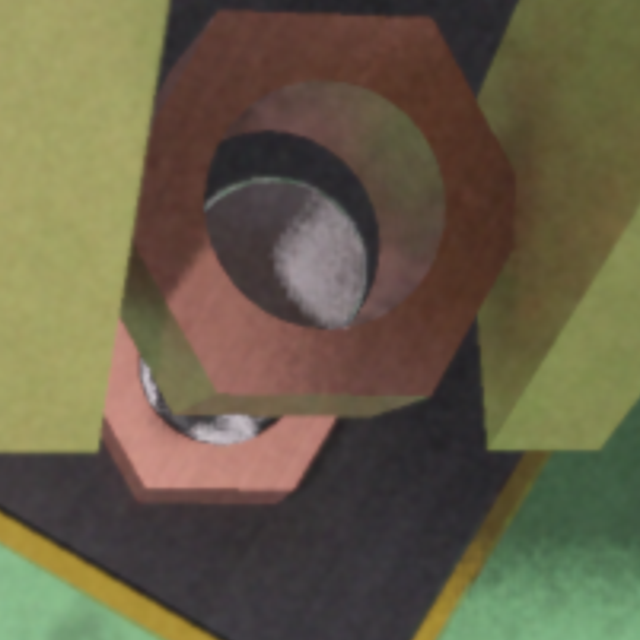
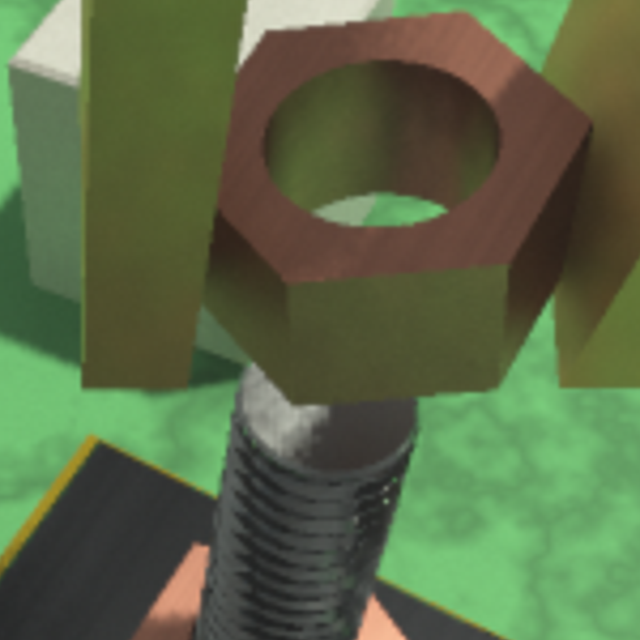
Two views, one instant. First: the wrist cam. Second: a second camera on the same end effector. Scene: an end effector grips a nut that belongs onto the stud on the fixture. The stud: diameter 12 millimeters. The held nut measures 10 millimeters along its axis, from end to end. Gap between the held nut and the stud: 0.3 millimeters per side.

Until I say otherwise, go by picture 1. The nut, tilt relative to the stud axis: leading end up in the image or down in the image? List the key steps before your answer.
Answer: Leading end at (270, 243)
10 mm back along its center line: (324, 206)
If it were straight, that would be at (294, 197)
The difference has a component of 8.3 px down in the image
At about 19.56 px/mm, that's 8.3 / 19.56 = 0.4 mm
Its tail end leans asin(0.4 / 10) = 2° that way, so its leading end points up in the image
So: up

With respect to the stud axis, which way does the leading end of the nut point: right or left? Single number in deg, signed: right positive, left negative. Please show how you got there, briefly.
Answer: Leading end at (270, 243)
10 mm back along its center line: (324, 206)
If it were straight, that would be at (294, 197)
The difference has a component of 29.6 px right
At about 19.81 px/mm, that's 29.6 / 19.81 = 1.5 mm
Its tail end leans asin(1.5 / 10) = 9° that way, so its leading end points left
So: -9

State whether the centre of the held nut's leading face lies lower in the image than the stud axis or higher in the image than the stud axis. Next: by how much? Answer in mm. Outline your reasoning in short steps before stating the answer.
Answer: Leading end at (270, 243), stud at (272, 270)
Gap along the axis ≈ 10.7 mm
Pushed straight on, it lands at (248, 285)
Its miss has a component of 15.3 px down in the image
Scale that way ≈ 16.35 px/mm
Offset = 15.3 / 16.35 = 0.9 mm
So: lower, 0.9 mm
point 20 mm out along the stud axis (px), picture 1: (320, 182)
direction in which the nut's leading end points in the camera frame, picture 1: [-0.12, -0.03, 0.99]
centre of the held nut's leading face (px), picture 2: (379, 273)
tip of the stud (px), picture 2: (329, 399)
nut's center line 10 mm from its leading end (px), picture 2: (380, 143)
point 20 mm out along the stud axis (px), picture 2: (382, 170)
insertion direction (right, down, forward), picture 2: [-0.02, 0.51, 0.86]
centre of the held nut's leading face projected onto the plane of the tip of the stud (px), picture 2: (351, 388)
